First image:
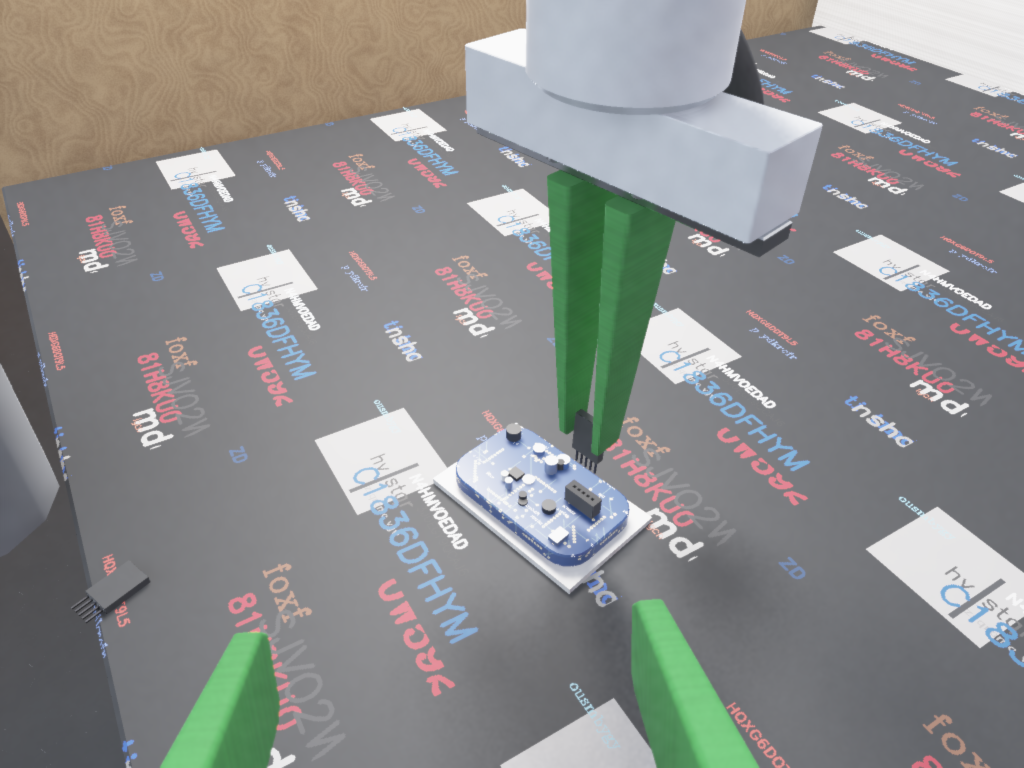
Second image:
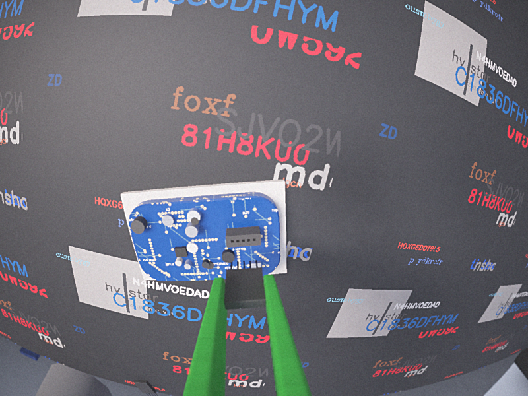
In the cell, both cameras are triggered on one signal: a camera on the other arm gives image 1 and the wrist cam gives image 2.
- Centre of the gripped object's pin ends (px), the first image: [585, 466]
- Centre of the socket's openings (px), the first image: [583, 492]
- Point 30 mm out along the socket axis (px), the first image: [588, 442]
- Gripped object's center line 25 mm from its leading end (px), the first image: [591, 422]
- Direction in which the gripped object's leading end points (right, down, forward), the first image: [-0.03, 0.77, 0.64]
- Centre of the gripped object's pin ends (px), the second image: [244, 261]
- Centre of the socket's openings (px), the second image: [243, 240]
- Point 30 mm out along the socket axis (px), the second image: [243, 279]
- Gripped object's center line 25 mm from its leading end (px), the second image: [245, 301]
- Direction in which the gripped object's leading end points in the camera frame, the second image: [-0.08, -0.33, 0.94]
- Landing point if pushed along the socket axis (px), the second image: [243, 242]
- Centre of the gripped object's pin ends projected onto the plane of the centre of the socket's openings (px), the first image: [582, 493]

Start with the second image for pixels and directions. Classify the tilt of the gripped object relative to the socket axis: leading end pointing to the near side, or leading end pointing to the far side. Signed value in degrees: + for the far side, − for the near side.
1

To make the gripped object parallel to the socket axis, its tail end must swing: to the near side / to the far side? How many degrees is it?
Far side, 1°

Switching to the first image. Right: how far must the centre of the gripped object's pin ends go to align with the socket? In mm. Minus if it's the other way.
0
